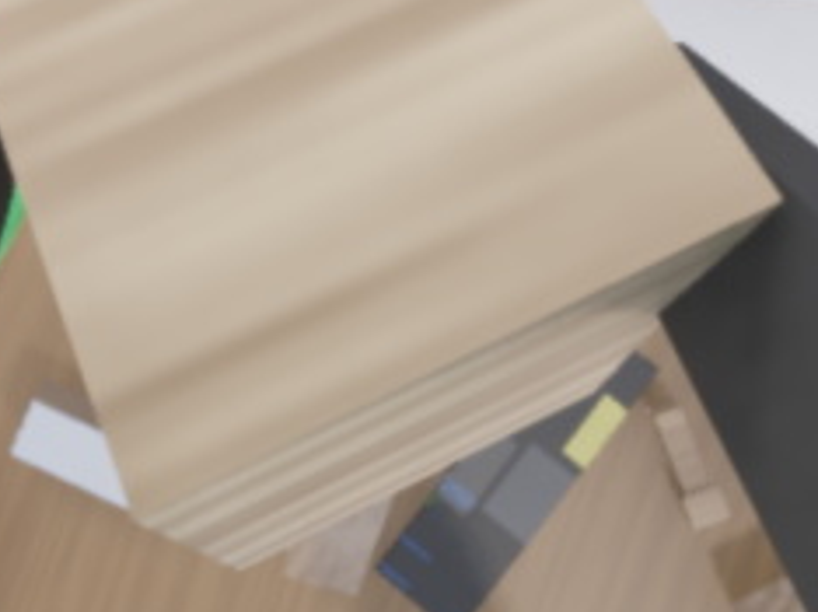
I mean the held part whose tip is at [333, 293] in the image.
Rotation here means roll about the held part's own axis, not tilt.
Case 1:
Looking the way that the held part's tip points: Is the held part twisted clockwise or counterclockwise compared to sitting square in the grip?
counterclockwise
